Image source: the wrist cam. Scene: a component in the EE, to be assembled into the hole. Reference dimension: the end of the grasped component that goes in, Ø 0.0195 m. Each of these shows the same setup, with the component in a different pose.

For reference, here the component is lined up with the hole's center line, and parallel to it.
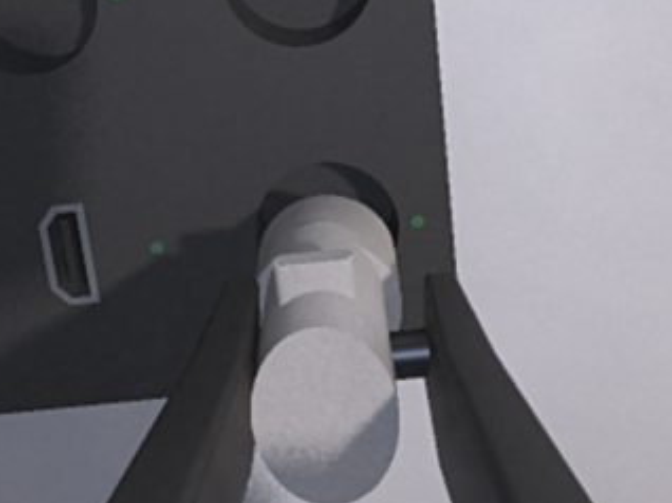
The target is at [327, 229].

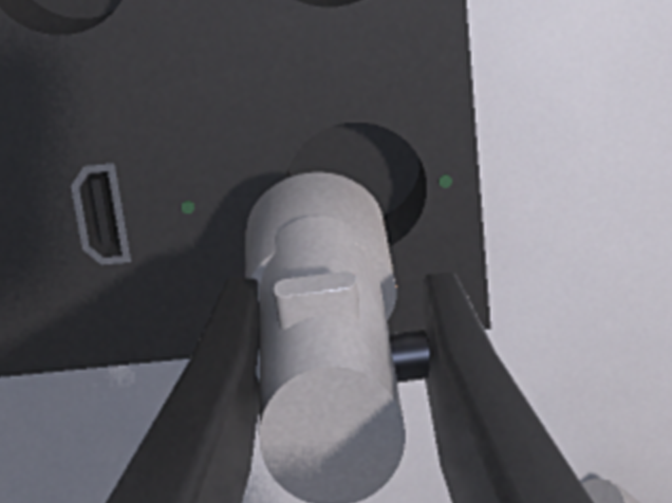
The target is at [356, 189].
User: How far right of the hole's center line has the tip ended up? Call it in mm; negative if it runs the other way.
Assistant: -6.3
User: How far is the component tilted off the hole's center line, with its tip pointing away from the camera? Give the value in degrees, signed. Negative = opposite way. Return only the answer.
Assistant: -12.9
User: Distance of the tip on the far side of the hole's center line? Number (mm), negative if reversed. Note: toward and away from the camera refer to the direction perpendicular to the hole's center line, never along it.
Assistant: 0.6
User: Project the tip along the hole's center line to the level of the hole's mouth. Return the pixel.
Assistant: [316, 193]
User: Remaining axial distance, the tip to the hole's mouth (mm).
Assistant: 11.1 mm

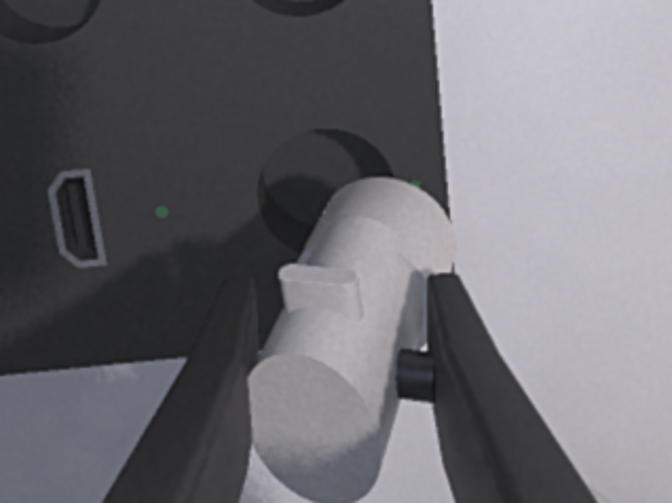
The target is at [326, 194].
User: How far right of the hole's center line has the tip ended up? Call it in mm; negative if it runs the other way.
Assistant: 9.1
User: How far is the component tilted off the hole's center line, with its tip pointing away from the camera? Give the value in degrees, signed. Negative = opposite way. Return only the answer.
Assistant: -10.0
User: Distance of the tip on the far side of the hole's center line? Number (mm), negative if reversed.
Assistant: -0.1
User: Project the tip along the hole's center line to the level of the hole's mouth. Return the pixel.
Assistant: [383, 190]
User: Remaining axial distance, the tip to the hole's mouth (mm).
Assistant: 14.7 mm

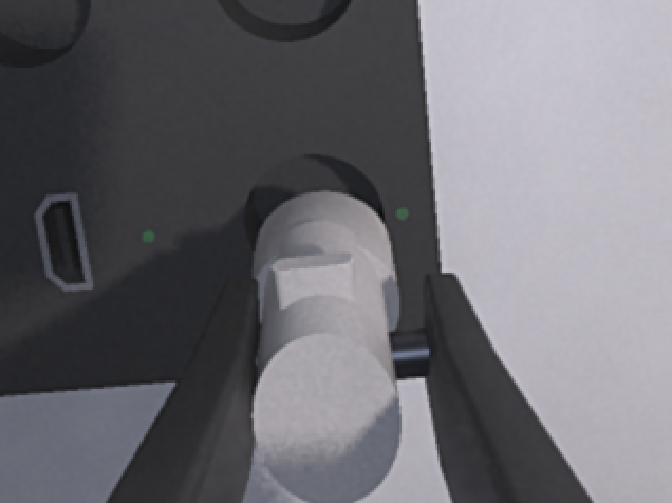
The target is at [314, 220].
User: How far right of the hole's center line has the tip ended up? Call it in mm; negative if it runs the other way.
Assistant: 1.7
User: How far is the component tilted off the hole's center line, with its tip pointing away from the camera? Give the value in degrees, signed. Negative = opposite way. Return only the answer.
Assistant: -1.7
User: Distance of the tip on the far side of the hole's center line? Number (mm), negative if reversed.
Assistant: -1.0
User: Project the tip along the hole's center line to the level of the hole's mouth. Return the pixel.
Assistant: [325, 215]
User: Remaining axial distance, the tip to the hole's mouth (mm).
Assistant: 11.4 mm

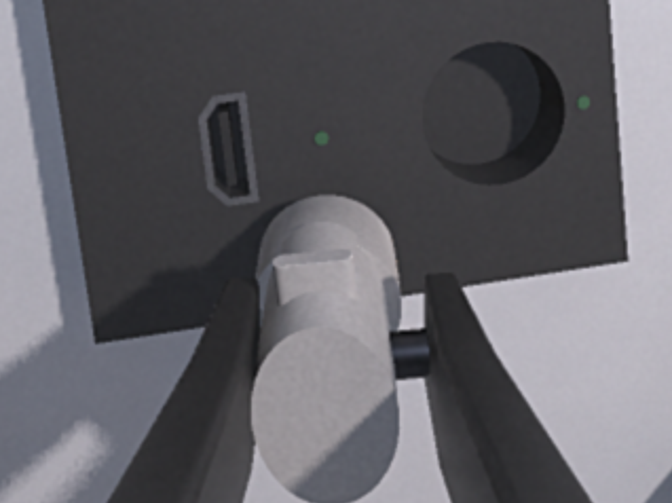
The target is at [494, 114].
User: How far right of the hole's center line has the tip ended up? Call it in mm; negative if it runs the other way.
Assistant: -26.0
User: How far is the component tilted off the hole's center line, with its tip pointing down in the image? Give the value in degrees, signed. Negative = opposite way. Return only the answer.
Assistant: -5.8
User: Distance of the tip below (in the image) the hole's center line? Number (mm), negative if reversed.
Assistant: 19.1
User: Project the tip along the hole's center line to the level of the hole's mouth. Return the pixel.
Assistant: [324, 242]
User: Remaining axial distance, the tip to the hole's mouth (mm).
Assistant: 4.9 mm

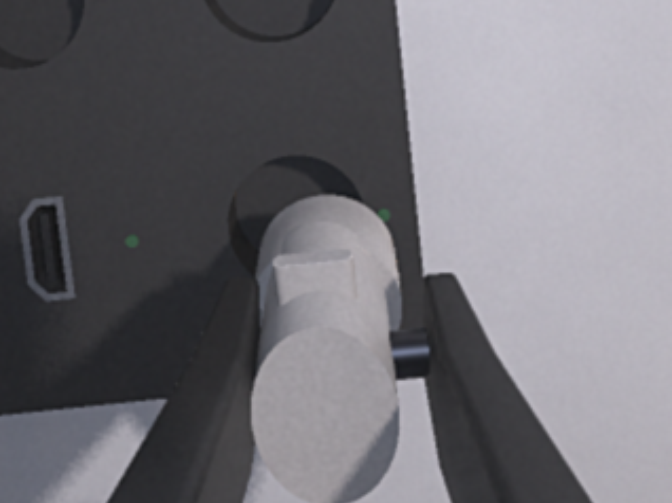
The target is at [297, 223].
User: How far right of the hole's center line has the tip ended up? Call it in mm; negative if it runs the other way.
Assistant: 5.0
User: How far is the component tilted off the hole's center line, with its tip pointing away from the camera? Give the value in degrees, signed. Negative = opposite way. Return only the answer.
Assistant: -8.5
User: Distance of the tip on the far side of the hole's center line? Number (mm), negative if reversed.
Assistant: 0.1
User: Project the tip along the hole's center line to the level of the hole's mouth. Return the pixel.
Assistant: [328, 227]
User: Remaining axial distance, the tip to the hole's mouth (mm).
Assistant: 12.9 mm

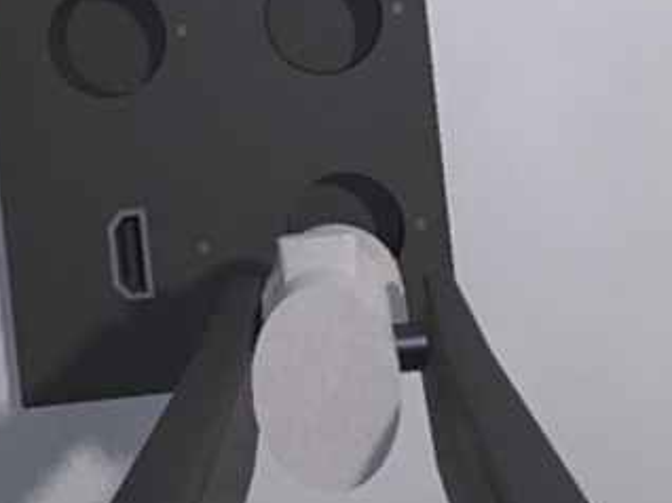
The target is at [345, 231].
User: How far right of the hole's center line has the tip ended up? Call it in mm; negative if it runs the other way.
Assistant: -2.0
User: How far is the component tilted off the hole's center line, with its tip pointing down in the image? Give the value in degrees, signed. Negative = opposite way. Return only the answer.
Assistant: 1.8
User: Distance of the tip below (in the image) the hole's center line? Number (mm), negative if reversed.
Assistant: -0.5
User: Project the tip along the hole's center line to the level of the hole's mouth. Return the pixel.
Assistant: [335, 228]
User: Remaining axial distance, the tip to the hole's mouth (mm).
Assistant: Unclear from nearly end-on: probably 24 to 42 mm. A side view would help.

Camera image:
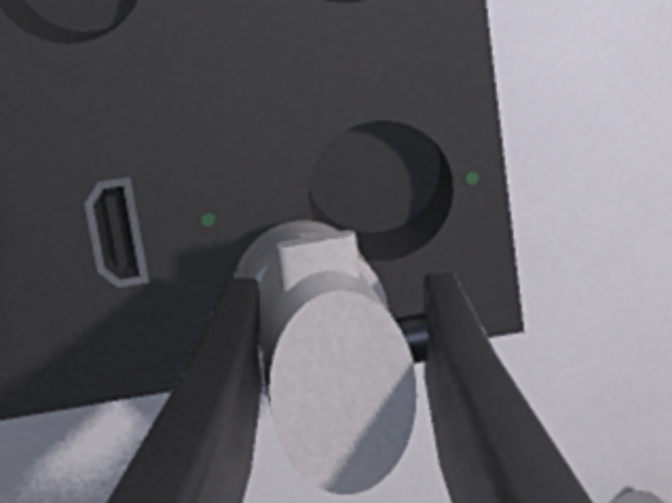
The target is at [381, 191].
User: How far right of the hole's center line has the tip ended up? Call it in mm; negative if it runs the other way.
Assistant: -14.5
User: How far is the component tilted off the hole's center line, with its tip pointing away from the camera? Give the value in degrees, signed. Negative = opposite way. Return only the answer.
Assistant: 6.4
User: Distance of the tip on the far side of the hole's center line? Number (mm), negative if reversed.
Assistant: 9.1
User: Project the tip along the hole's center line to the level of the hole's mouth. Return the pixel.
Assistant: [298, 266]
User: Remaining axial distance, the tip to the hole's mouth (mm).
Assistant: 6.7 mm
